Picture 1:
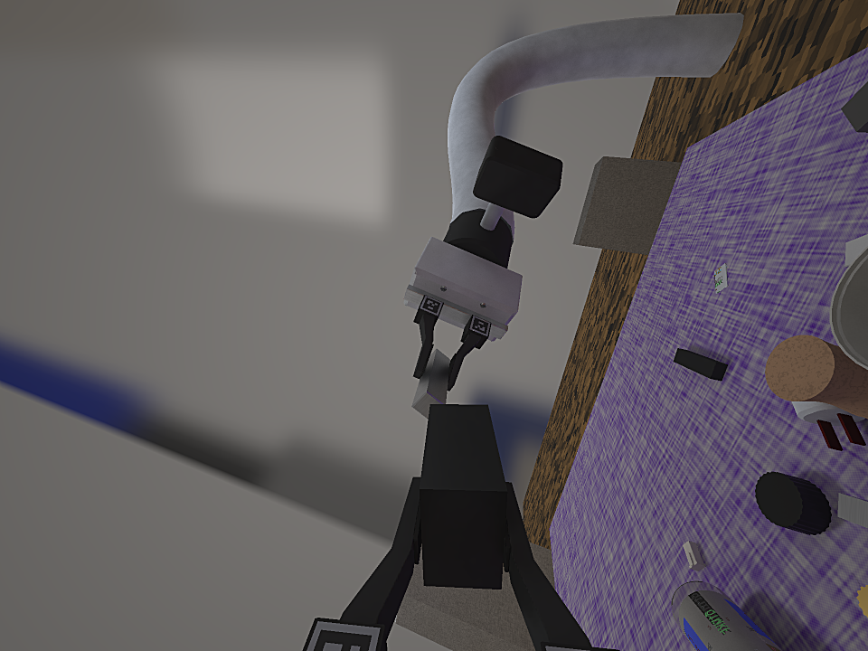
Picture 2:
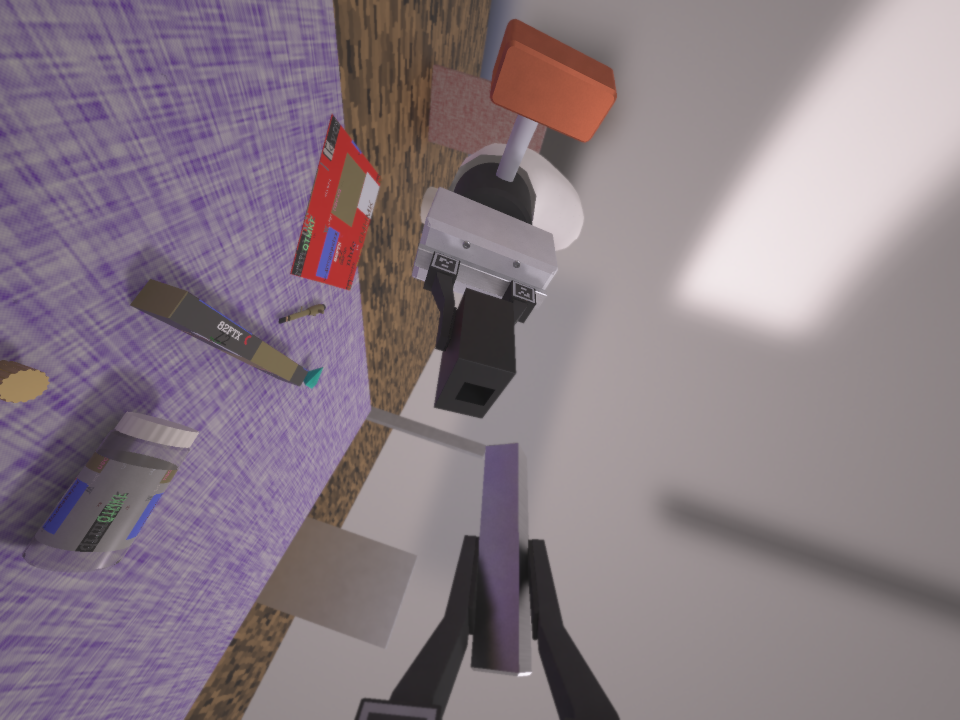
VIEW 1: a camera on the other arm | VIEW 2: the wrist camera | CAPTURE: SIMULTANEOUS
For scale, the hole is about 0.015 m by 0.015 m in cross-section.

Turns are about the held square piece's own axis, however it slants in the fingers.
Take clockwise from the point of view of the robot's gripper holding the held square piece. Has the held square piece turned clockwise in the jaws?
no

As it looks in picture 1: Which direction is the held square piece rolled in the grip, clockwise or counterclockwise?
clockwise
